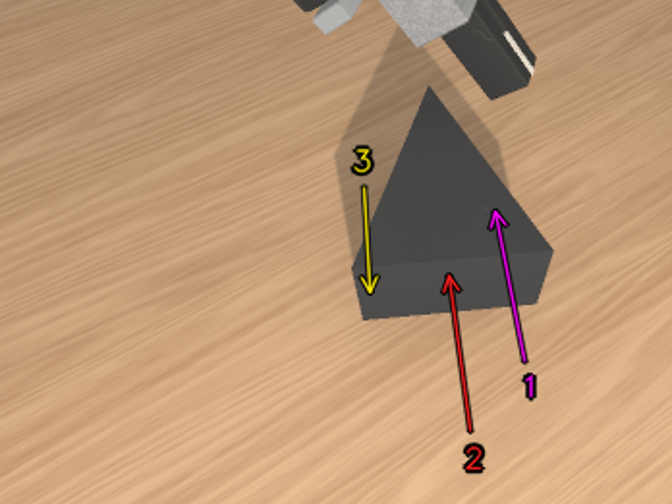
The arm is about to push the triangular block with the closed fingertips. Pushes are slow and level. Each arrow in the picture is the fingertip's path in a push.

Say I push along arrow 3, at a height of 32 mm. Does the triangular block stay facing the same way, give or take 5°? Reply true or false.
false
